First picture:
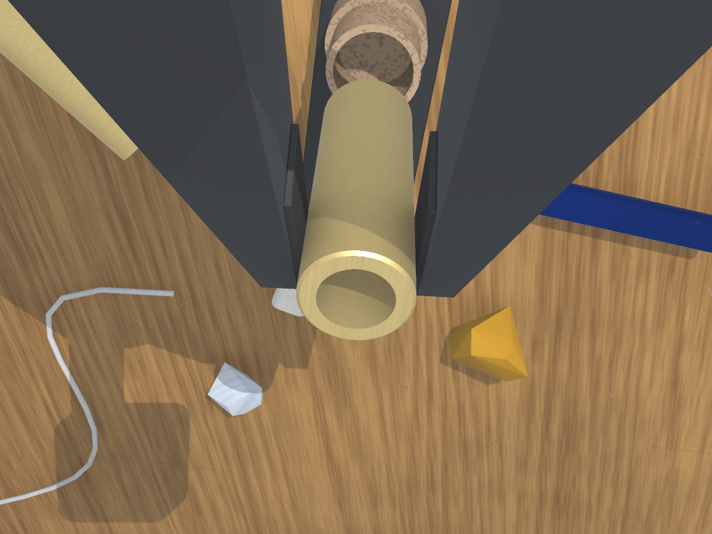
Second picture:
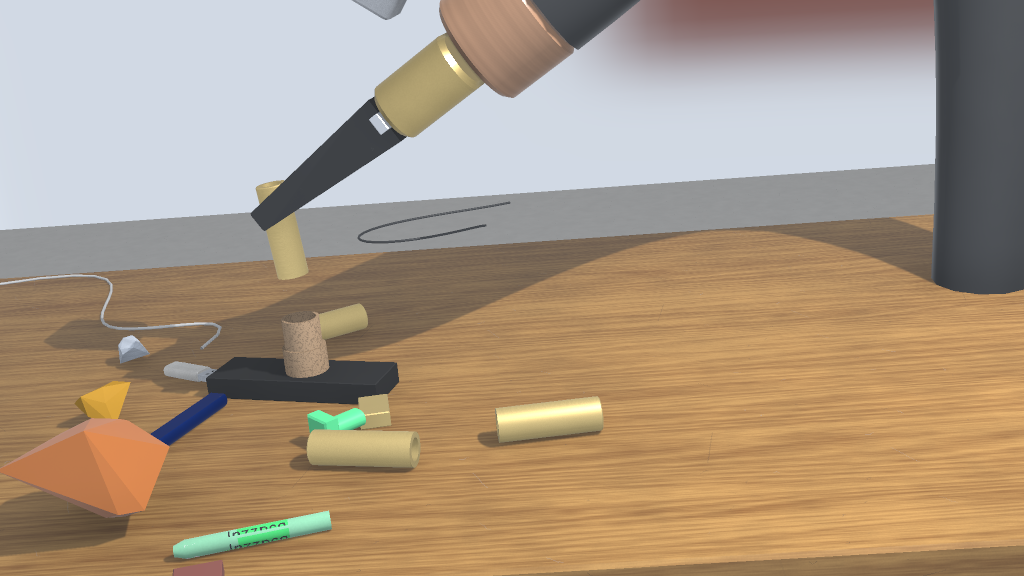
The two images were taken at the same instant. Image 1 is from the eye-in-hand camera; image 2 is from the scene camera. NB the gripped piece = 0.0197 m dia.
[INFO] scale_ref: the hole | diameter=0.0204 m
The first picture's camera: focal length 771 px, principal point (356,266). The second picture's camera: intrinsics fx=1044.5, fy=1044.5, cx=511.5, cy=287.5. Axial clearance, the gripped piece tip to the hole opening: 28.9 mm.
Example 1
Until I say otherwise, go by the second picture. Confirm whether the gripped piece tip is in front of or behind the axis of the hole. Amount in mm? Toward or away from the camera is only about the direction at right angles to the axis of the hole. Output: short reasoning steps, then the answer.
The second picture: leading end at (293,274), hole at (300,317)
The first picture: leading end at (367,120), hole at (373,72)
Let g be the gap along the axis, d the offset away from the second picture's camera, and s the offset to the right in the second picture
s ≈ -0.3 mm
In the second picture it looks 27.5 mm out along the axis: 0.95 g + 0.31 d = 27.5
In the first picture it looks 0.0 mm across the axis (right is positive): -0.89 d - 0.45 s = 0.0
Solving: g = 28.9 mm, d = 0.2 mm
So: Behind, 0.2 mm

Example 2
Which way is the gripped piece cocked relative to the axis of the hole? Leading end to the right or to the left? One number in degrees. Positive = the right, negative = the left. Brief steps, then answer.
Leading end at (293,274)
50 mm back along its center line: (274,198)
If it were straight, that would be at (282,197)
The difference has a component of 7.4 px to the left
At about 1.65 px/mm, that's 7.4 / 1.65 = 4.5 mm
Its rear end leans asin(4.5 / 50) = 5° that way, so its leading end points to the right
So: 5
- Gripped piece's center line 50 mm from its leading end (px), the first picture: (358,263)
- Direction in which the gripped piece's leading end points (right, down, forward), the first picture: [0.04, -0.64, 0.77]
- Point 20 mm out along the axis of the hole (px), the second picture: (295,287)
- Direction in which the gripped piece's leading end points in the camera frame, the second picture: [0.17, 0.94, 0.30]
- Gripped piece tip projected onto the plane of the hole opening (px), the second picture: (299,317)
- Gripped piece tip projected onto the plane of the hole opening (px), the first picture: (373,73)
